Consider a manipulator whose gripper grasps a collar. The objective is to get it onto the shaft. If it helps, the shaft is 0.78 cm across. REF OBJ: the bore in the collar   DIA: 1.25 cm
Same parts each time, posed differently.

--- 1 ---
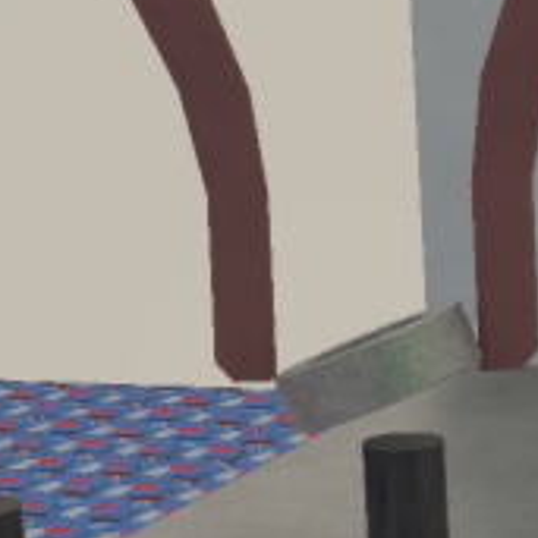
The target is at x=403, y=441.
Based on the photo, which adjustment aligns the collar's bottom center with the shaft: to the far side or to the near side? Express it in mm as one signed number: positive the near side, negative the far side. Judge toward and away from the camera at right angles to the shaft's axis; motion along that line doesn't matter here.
5
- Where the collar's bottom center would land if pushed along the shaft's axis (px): x=391, y=430

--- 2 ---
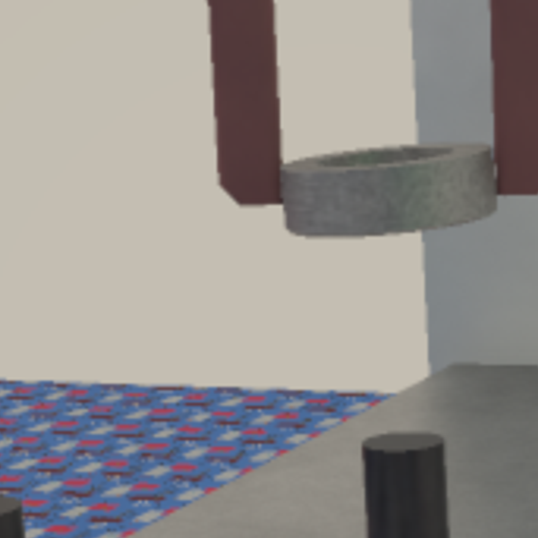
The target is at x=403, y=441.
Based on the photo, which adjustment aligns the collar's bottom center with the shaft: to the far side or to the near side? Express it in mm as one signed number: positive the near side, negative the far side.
-1
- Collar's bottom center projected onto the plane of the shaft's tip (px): x=403, y=443

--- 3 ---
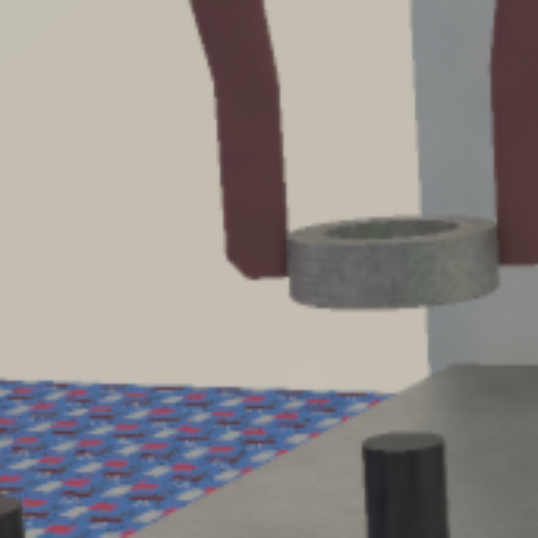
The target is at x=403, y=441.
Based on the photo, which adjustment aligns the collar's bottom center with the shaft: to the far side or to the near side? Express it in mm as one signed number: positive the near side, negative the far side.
0
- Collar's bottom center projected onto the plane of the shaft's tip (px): x=403, y=441

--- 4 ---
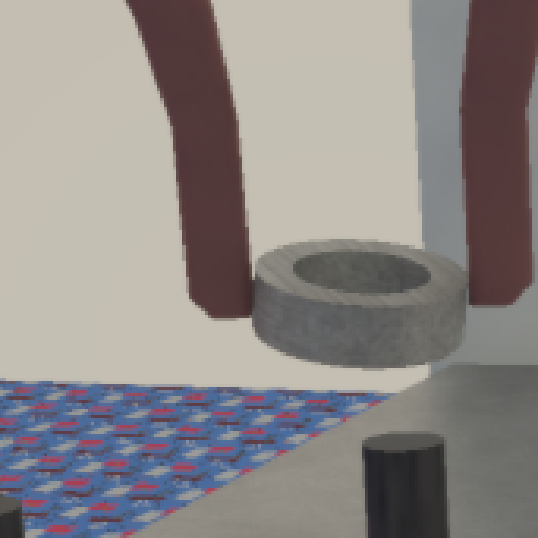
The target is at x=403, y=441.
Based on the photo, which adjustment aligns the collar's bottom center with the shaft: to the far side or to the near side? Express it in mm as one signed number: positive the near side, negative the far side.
-3
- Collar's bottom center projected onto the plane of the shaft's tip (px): x=364, y=450

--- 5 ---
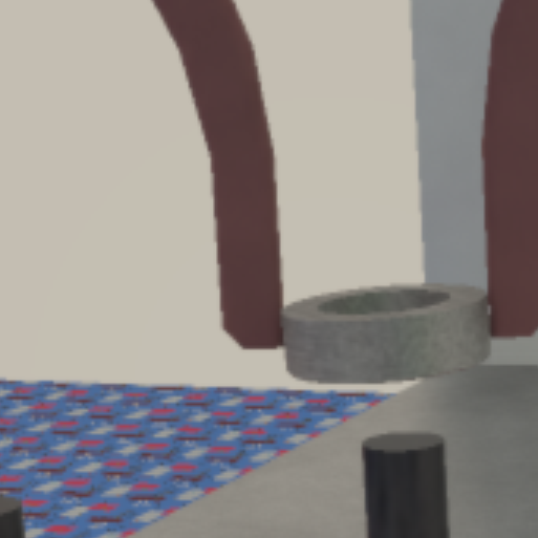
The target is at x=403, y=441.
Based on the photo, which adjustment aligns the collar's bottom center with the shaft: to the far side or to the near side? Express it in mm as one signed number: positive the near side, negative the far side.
3
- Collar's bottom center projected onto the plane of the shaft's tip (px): x=393, y=435

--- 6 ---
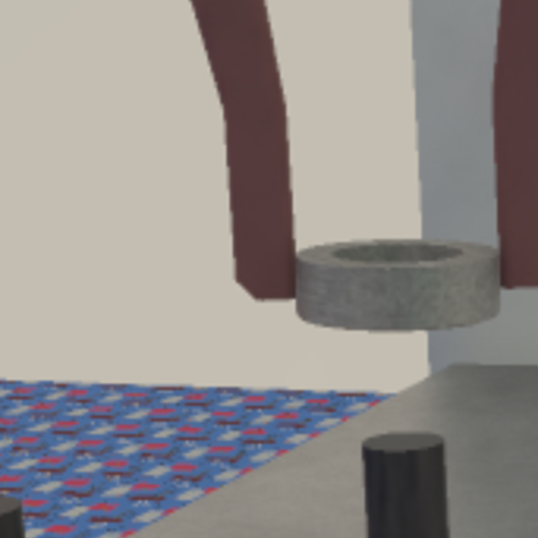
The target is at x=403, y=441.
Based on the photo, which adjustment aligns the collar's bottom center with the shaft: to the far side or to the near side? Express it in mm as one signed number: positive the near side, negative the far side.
6
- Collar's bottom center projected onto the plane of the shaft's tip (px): x=404, y=427

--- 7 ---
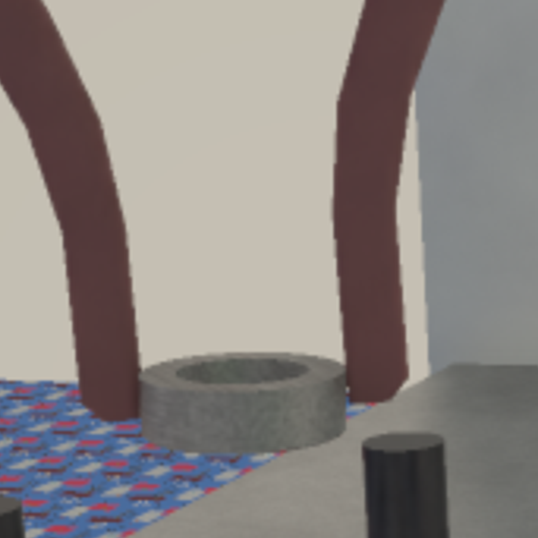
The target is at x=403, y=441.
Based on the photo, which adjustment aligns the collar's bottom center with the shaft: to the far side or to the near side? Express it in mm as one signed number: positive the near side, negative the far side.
2
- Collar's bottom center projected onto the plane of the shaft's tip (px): x=245, y=446

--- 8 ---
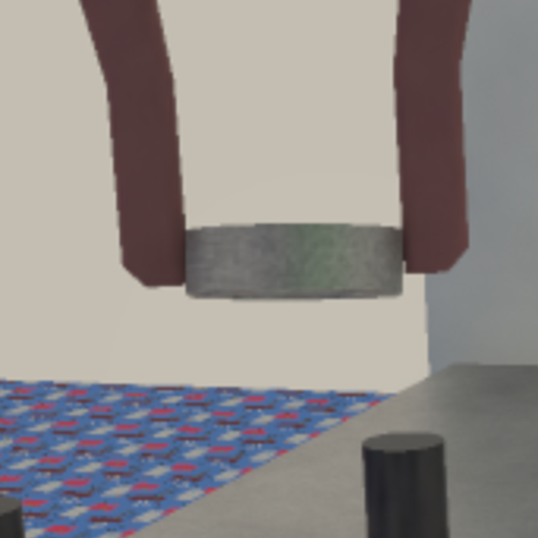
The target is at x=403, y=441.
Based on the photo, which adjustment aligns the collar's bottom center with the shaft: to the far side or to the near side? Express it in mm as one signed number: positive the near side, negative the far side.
-7
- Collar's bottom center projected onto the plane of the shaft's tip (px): x=305, y=463
